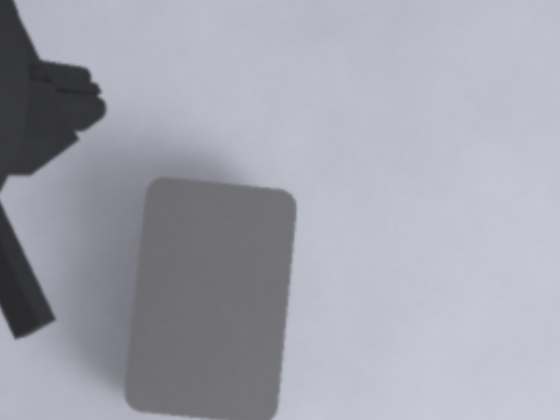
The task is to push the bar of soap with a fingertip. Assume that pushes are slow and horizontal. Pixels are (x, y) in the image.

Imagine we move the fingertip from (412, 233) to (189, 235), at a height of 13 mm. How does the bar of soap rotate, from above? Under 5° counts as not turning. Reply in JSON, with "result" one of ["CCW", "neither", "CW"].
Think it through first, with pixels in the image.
In the image, it goes mostly left.
The center of mass is at (210, 301).
The push's line passes above the center of mass.
Pushing left, above the center of mass, turns it counterclockwise.
Answer: {"result": "CCW"}
